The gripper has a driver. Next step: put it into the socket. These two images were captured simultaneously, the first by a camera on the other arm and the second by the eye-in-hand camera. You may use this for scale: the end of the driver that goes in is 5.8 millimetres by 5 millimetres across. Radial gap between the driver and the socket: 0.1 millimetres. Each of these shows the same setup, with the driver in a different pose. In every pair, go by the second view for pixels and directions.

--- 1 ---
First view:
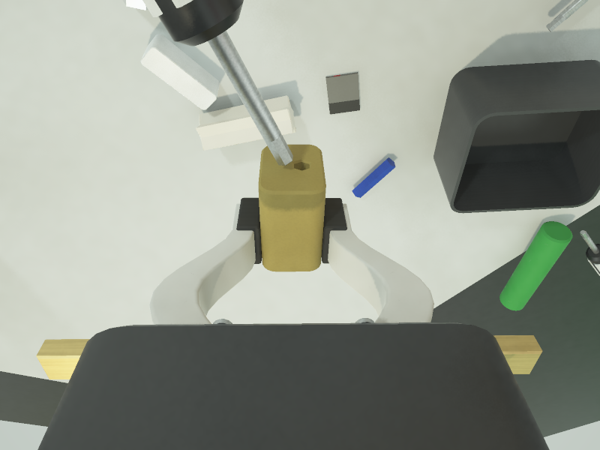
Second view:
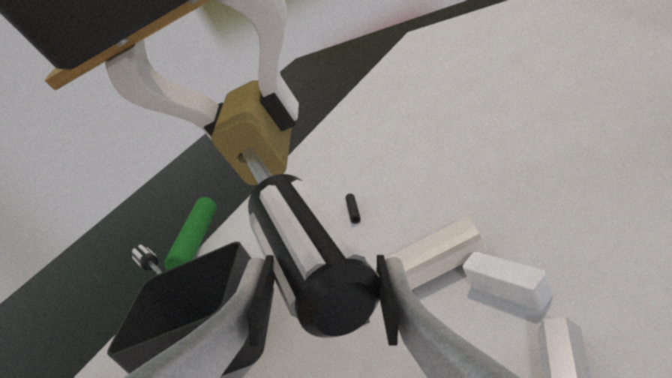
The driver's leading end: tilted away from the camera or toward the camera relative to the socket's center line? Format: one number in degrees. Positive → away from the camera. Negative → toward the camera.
20

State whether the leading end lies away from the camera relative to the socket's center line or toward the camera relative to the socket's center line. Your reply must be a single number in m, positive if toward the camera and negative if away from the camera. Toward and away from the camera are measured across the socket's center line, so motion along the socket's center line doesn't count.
0.0060

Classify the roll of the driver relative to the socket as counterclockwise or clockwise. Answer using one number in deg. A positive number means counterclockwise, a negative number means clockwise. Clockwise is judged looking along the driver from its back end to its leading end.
-5

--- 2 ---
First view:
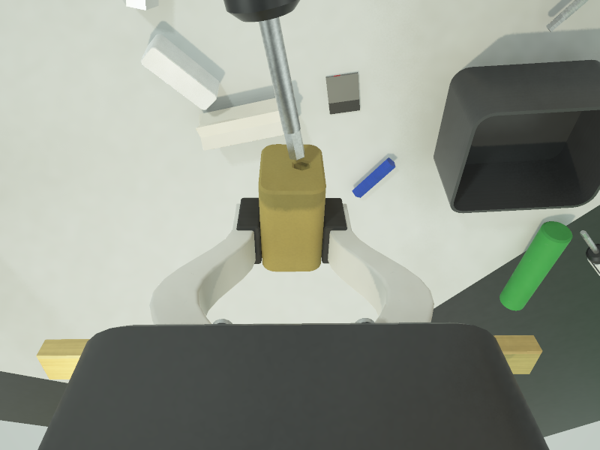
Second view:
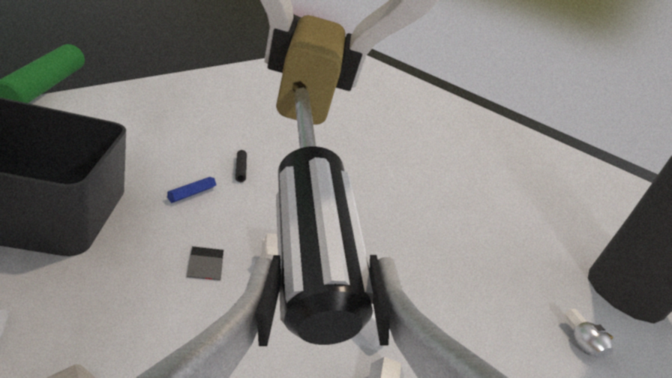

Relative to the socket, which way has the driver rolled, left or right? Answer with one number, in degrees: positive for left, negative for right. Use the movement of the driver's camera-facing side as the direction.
-5

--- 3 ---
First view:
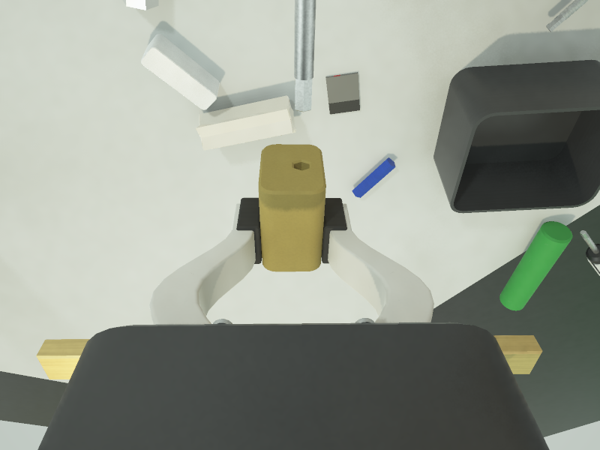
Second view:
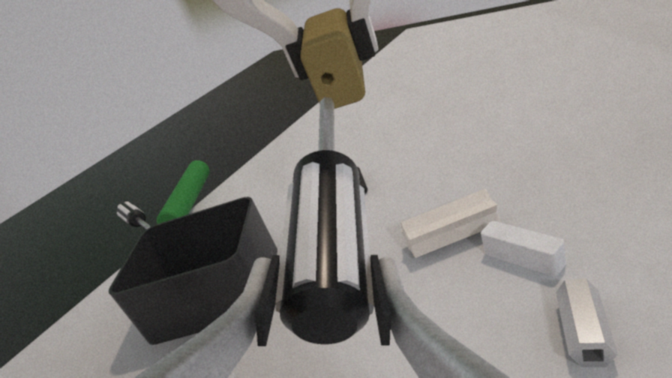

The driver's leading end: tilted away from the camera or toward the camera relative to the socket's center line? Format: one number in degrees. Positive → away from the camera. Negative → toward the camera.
0

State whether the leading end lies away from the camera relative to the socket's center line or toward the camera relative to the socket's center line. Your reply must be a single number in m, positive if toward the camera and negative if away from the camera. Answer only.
-0.0001

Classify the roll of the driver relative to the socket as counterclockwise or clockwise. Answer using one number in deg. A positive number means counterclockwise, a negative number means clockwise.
0

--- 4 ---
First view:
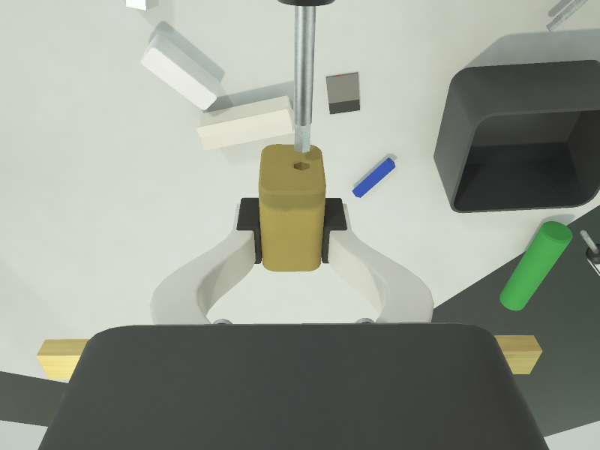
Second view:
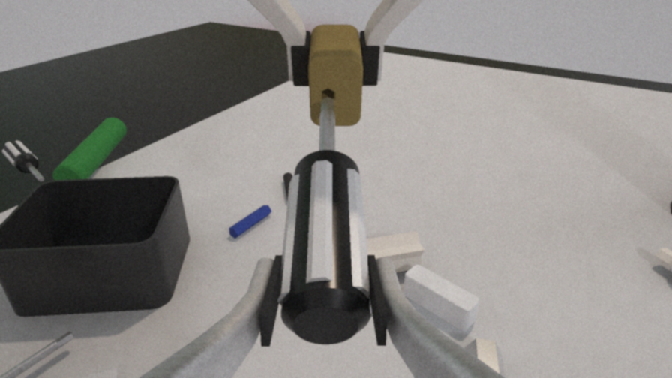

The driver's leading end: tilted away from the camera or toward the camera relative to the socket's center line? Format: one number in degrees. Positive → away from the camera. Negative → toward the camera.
0

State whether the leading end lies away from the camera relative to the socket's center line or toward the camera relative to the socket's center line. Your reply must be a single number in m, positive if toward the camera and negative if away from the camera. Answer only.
0.0000

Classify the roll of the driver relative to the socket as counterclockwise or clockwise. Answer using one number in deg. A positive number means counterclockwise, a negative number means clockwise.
0
